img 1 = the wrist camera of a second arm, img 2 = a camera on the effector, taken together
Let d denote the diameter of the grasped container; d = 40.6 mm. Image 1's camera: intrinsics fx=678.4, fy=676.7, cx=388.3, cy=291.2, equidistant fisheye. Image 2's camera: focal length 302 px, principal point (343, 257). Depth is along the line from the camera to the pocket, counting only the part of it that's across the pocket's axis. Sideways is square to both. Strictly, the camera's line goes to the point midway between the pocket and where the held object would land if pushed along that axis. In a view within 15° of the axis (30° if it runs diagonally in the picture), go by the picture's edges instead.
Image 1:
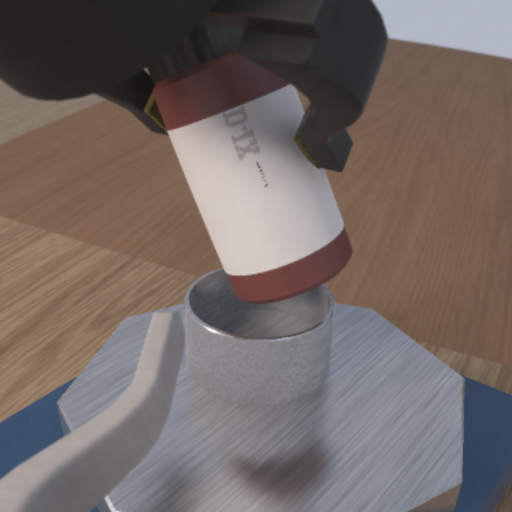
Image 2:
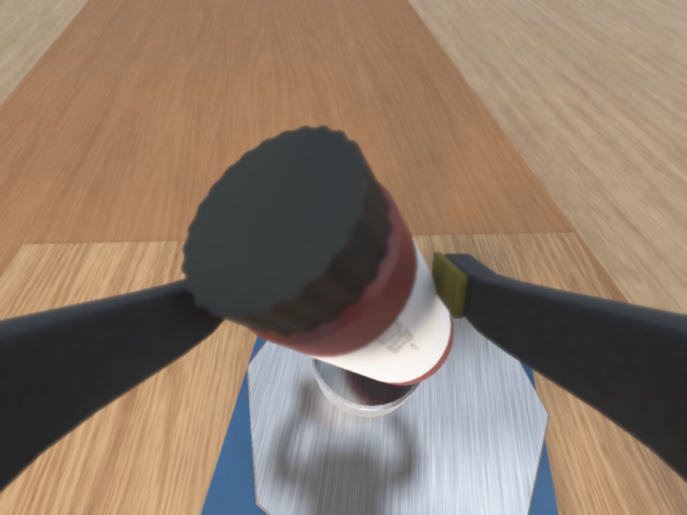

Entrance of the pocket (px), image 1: (259, 298)
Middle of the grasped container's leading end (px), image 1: (295, 275)
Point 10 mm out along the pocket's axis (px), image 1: (260, 271)
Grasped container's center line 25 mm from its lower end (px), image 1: (267, 205)
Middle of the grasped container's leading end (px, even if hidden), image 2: (400, 330)
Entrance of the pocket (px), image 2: (368, 343)
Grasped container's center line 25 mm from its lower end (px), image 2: (379, 311)
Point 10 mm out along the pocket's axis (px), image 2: (370, 335)
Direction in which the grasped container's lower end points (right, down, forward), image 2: [0.43, 0.44, 0.79]
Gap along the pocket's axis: 11 mm
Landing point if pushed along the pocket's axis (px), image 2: (396, 339)
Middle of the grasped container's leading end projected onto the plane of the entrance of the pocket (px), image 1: (293, 305)
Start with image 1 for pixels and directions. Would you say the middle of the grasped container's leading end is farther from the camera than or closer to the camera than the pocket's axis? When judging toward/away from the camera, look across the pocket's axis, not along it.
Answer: Closer
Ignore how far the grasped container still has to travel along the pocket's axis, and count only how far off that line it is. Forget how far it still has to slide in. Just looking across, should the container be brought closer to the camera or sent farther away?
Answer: farther away
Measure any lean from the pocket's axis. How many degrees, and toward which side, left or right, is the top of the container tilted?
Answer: 24 degrees, left
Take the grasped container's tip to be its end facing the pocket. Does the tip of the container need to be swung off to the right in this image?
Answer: No.
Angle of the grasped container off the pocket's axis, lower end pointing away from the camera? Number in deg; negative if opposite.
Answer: -8
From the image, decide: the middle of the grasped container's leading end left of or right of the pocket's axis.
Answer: Right
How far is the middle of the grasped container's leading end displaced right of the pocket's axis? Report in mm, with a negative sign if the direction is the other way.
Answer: 11
